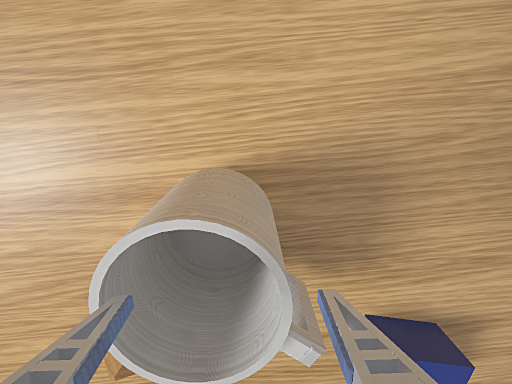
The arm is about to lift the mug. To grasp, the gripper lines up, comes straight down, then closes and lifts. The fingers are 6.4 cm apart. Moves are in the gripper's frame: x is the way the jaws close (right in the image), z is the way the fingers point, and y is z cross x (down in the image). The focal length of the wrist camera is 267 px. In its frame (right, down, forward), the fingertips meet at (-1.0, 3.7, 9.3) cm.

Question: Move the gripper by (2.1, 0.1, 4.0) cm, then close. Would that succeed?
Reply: Yes.
